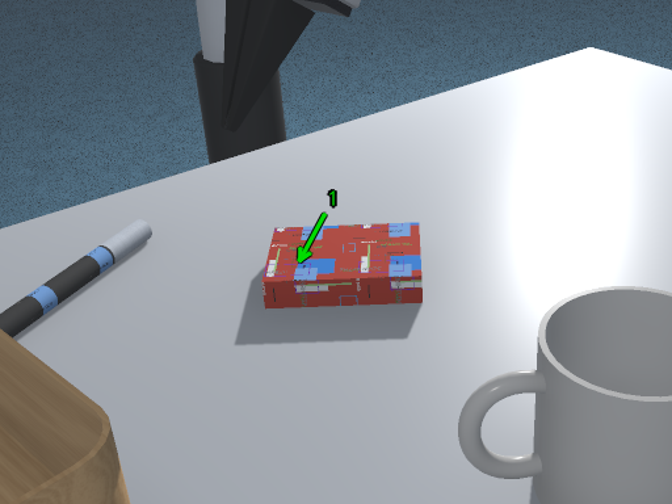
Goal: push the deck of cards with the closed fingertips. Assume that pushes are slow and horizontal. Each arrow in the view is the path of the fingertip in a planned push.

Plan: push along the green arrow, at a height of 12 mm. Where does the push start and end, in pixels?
From (324, 214) to (300, 260)

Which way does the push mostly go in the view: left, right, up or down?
down

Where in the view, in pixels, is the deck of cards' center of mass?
(345, 263)

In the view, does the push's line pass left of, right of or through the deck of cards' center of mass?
Left of it

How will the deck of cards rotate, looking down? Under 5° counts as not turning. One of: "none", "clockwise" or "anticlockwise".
anticlockwise
